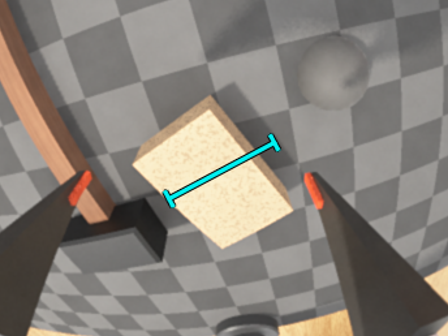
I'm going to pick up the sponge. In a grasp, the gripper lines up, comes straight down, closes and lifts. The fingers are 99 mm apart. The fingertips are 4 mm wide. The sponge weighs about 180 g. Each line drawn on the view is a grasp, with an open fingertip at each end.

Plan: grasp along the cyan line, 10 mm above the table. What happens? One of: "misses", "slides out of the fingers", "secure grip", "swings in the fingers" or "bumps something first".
secure grip
